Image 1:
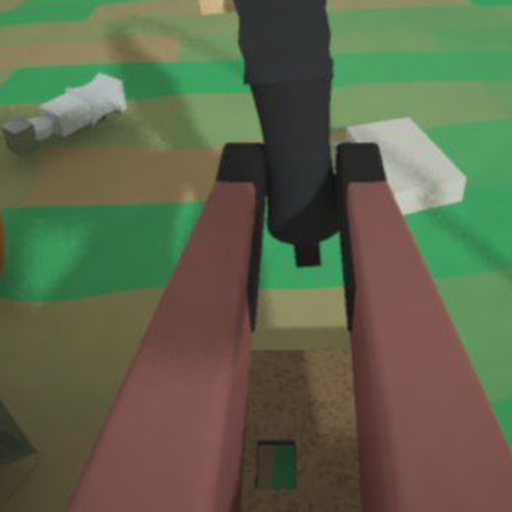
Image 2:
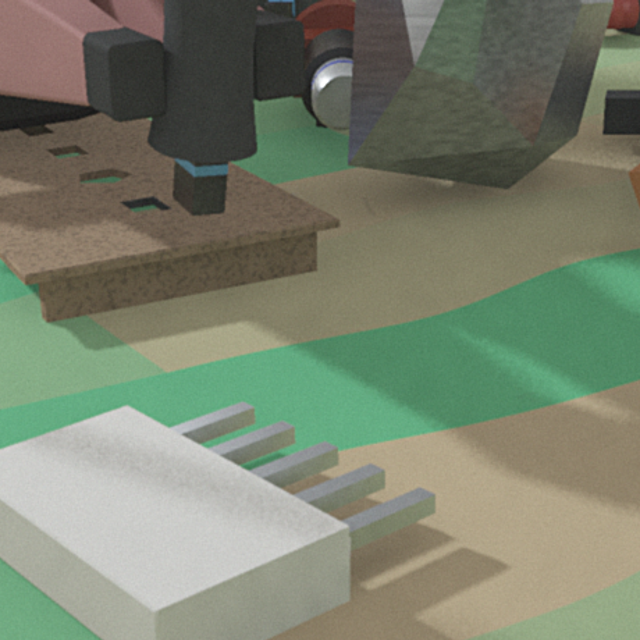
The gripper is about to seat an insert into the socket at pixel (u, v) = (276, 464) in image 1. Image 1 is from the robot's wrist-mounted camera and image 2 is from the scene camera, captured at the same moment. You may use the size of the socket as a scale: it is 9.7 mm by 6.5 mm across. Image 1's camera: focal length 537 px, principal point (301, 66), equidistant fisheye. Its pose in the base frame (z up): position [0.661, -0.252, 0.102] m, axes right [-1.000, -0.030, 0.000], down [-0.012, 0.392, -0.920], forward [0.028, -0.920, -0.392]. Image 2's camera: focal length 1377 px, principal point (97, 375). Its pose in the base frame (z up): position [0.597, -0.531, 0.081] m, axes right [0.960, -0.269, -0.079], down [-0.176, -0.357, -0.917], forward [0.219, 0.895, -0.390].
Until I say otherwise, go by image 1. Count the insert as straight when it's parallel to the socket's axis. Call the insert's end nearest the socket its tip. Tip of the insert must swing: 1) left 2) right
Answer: 1
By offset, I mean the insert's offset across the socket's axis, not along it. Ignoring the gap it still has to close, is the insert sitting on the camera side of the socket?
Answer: No
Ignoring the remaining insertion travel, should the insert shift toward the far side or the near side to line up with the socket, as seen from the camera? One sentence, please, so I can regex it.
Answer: It should shift toward the near side.
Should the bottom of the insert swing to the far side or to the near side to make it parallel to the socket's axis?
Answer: Far side
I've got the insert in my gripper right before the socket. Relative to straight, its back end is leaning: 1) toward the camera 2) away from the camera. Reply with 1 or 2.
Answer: 2
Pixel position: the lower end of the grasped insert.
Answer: (308, 255)
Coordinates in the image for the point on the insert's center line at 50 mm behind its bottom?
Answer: (285, 27)
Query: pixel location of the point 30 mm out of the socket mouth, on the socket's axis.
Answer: (268, 374)
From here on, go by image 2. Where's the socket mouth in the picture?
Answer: (145, 205)
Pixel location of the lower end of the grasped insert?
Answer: (198, 206)
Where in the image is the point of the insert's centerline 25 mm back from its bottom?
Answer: (208, 42)
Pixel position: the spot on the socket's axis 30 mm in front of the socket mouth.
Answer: (134, 41)
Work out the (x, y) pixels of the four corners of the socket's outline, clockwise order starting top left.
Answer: (120, 201), (152, 196), (171, 208), (138, 214)
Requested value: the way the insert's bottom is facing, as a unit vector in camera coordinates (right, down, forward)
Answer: [-0.03, 0.90, 0.44]
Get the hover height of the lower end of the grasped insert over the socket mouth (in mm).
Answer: 11.7 mm
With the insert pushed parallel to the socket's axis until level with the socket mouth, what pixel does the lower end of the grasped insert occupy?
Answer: (202, 278)
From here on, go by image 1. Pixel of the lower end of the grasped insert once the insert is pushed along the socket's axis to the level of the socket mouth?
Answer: (308, 291)
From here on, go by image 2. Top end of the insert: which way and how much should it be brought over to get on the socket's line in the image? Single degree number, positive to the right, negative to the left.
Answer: -6°
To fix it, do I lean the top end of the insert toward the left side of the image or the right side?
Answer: Left side
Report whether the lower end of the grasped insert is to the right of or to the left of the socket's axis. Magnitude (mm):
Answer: Right, 8.8 mm
